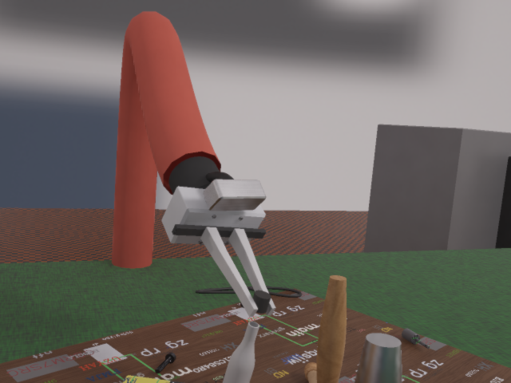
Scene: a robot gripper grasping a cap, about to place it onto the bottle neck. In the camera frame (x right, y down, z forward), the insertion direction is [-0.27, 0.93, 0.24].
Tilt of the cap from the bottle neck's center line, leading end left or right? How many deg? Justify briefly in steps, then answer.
Leading end at [258, 309]
10 mm back along its center line: [261, 299]
If it were straight, that would be at [261, 299]
The difference has a component of 0.0 px right
At about 1.05 px/mm, that's 0.0 / 1.05 = 0.0 mm
Its back end leans asin(0.0 / 10) = 0° that way
Final answer: 0 deg
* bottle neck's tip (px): [253, 324]
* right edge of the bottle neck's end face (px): [259, 326]
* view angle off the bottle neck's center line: 62 deg
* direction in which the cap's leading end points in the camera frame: [-0.27, 0.93, 0.24]
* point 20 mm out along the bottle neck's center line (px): [259, 306]
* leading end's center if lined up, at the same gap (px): [258, 309]
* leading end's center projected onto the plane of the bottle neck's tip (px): [253, 324]
